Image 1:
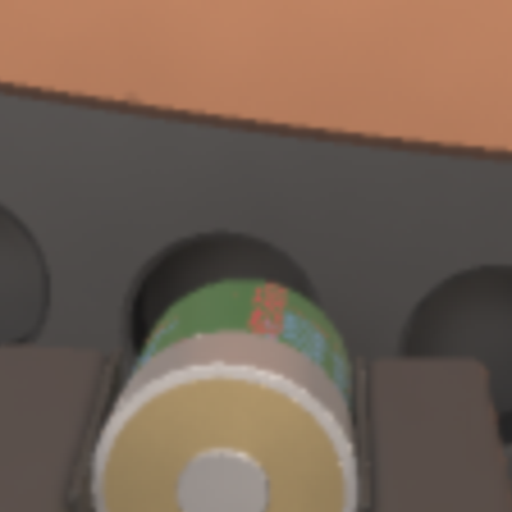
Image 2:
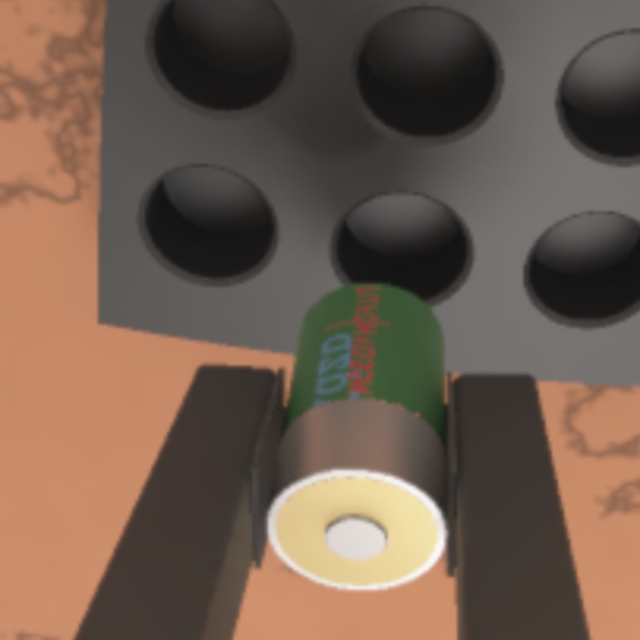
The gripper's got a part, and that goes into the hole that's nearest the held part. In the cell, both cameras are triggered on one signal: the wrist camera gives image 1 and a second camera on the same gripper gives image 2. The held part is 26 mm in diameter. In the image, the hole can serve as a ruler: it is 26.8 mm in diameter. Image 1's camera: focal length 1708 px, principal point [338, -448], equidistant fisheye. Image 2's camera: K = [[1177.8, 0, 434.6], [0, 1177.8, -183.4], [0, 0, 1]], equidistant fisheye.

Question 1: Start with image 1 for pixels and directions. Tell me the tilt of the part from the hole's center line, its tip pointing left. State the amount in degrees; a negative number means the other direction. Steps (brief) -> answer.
Tip at [245, 378]
50 mm back along its center line: [223, 490]
If it were straight, that would be at [223, 490]
The difference has a component of 0.0 px left
At about 10.37 px/mm, that's 0.0 / 10.37 = 0.0 mm
Its back end leans asin(0.0 / 50) = 0° that way
Answer: 0

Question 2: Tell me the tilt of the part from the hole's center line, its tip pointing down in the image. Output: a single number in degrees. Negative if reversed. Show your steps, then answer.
Tip at [245, 378]
50 mm back along its center line: [223, 490]
If it were straight, that would be at [223, 490]
The difference has a component of 0.0 px down in the image
At about 9.45 px/mm, that's 0.0 / 9.45 = 0.0 mm
Its back end leans asin(0.0 / 50) = 0° that way
Answer: 0

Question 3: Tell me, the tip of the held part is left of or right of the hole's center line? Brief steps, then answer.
Tip at [245, 378], hole at [222, 330]
Gap along the axis ≈ 30.9 mm
Pushed straight in, it lands at [255, 330]
Its miss has a component of 32.9 px right
Scale that way ≈ 7.02 px/mm
Offset = 32.9 / 7.02 = 4.7 mm
Answer: right
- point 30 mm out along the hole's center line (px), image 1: [208, 376]
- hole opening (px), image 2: [401, 253]
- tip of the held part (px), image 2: [371, 341]
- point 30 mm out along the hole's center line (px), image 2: [397, 338]
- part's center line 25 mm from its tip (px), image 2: [364, 428]
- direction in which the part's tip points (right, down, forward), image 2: [0.00, -0.18, 0.98]
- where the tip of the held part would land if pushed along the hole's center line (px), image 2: [378, 253]

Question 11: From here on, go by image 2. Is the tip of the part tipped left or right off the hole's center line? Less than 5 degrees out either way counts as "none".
none
